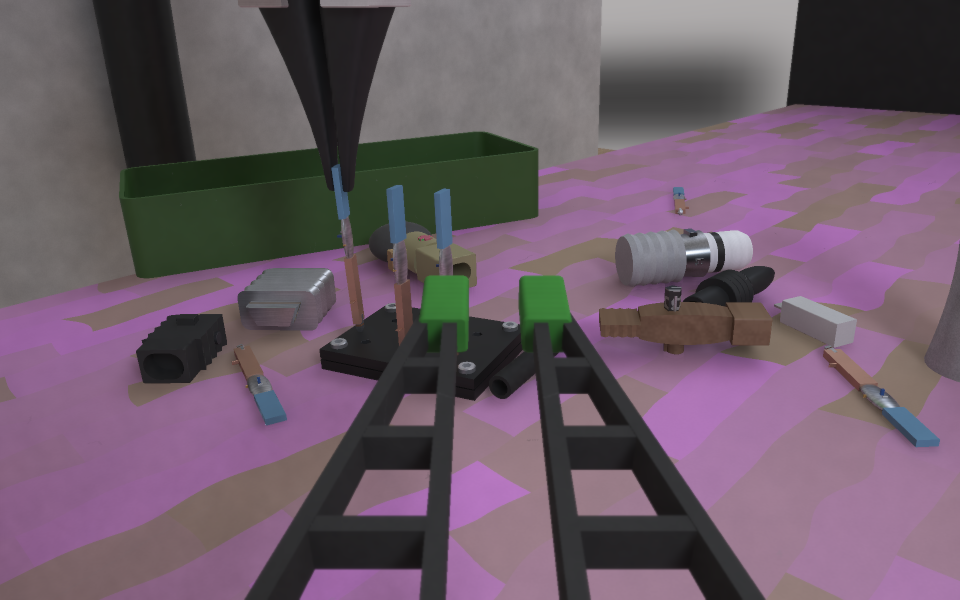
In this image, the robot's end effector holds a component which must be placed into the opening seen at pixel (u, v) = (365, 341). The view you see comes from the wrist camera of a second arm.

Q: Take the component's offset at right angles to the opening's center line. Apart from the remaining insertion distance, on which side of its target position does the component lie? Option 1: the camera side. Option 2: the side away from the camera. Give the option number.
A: 2
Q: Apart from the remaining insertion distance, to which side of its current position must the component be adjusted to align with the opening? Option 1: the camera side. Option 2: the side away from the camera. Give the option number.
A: 1
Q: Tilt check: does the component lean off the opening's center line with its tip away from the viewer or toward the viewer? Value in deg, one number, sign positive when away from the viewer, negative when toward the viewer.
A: -1
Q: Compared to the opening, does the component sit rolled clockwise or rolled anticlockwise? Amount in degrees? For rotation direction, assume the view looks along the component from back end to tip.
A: Can't tell exactly from this view: probably between 21° clockwise and 30° anticlockwise. A closer look or another angle would help.
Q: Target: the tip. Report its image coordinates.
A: (360, 331)
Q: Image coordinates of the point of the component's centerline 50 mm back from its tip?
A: (343, 213)
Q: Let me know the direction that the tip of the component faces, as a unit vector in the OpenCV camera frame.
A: [0.07, 0.93, 0.37]
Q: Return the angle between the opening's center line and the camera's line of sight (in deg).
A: 66°
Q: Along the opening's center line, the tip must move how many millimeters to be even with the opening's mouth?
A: 0.2 mm
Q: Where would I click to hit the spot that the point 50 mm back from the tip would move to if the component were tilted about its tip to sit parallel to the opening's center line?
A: (348, 213)
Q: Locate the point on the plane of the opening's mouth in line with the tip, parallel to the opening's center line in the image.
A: (360, 331)
